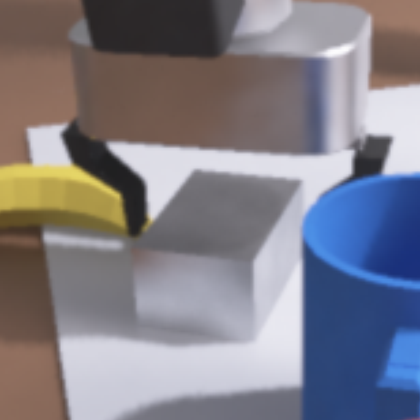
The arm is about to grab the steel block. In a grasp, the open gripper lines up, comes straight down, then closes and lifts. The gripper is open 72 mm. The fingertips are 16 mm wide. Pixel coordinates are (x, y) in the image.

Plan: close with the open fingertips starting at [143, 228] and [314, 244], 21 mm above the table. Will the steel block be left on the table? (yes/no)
no
